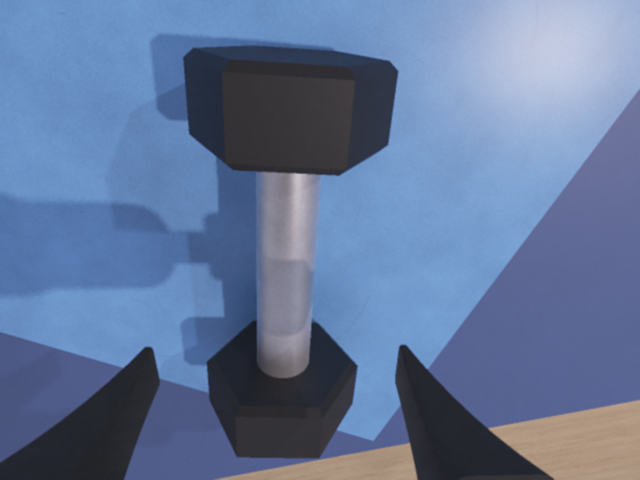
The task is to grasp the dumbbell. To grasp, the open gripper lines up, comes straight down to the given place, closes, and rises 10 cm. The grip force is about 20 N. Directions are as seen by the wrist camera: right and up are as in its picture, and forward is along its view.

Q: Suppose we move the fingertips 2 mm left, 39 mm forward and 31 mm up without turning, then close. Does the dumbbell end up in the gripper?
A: Yes.

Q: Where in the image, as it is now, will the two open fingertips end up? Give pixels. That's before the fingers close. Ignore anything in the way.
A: (187, 263) and (374, 263)

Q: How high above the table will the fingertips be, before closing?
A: 28 mm
